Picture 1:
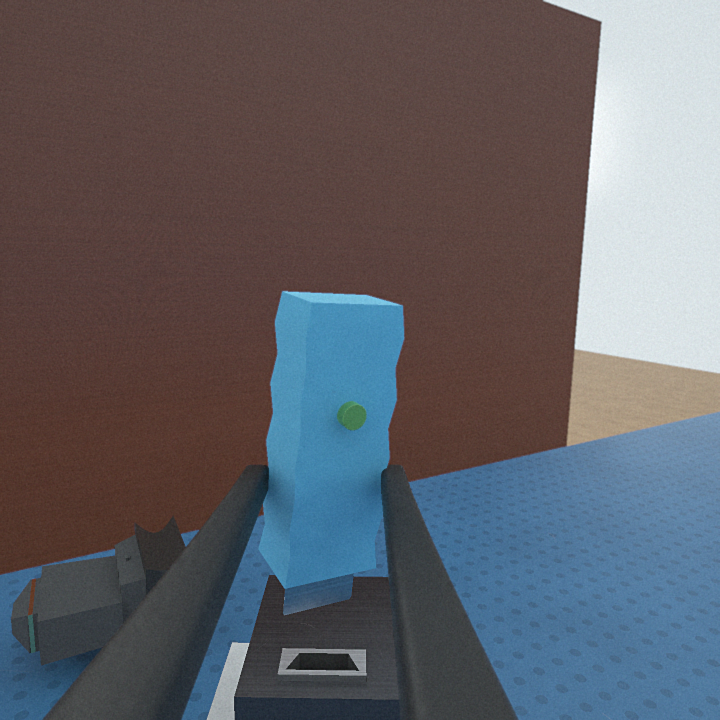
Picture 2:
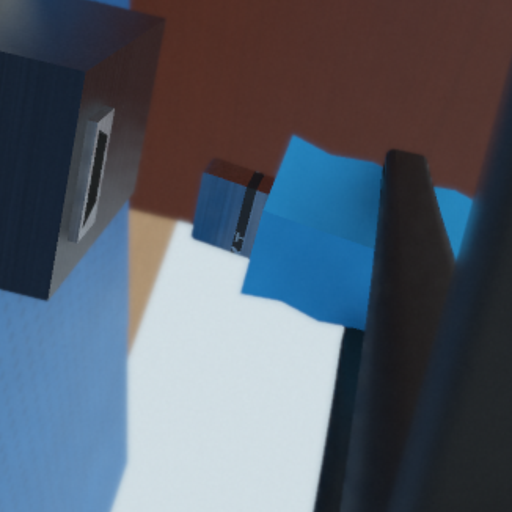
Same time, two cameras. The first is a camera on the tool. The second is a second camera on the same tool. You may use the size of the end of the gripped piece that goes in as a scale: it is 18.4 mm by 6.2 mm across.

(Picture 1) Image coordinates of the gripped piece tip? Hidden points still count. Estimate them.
(312, 600)
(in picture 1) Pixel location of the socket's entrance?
(323, 661)
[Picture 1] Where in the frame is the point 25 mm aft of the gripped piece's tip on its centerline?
(321, 508)
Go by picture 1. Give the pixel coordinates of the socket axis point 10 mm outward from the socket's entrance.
(323, 626)
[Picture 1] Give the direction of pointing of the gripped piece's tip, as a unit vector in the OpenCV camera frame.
[-0.10, 0.97, 0.21]
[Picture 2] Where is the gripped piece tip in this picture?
(202, 193)
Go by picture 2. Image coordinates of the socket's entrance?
(96, 174)
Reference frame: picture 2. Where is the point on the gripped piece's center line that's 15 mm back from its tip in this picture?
(285, 222)
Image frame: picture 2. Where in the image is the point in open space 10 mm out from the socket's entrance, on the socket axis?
(151, 188)
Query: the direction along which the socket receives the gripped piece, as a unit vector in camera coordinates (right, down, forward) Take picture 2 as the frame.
[-0.97, -0.24, 0.03]
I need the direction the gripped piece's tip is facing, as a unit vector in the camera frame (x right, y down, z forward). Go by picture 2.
[-0.94, -0.32, 0.05]
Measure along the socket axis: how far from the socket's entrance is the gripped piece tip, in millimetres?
19 mm
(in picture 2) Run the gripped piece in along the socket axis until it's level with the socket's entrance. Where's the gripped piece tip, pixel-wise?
(93, 166)
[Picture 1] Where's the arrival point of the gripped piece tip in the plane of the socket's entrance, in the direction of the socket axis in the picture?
(312, 669)
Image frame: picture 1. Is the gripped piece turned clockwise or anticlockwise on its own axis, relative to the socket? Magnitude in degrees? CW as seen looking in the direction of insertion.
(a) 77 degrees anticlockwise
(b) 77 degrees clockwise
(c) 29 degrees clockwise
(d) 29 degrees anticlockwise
d
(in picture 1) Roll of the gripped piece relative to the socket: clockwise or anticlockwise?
anticlockwise
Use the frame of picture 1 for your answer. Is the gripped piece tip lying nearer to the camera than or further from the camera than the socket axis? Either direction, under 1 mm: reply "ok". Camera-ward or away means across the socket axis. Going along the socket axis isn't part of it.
nearer
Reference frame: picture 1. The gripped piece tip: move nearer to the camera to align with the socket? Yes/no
no
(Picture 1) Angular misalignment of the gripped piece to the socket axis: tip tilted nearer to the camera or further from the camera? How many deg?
3 degrees further
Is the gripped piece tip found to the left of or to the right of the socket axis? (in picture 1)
left
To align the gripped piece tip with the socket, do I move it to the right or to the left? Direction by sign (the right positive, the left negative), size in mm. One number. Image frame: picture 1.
3
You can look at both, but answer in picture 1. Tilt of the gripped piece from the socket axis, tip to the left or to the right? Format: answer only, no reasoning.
left
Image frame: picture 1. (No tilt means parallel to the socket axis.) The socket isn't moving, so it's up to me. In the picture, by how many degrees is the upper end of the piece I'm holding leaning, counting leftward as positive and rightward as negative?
-5°
